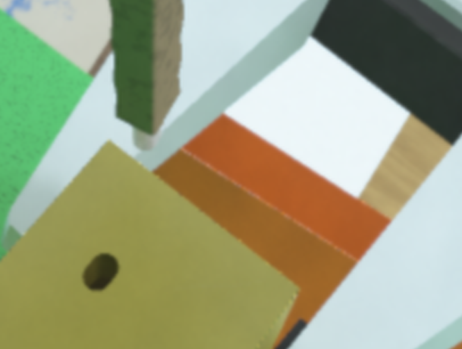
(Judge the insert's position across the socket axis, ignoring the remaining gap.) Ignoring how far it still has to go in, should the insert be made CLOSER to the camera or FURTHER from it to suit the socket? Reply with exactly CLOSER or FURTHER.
CLOSER
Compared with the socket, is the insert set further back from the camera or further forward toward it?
Further back
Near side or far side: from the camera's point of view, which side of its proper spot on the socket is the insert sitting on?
Far side
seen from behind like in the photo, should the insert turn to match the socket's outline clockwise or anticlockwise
clockwise
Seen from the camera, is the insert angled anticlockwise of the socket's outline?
Yes
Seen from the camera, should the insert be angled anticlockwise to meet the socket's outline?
No
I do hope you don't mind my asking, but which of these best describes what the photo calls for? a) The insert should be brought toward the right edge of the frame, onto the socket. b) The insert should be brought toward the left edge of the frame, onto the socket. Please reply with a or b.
b
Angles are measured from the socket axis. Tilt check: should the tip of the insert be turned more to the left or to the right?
left
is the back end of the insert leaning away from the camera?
no
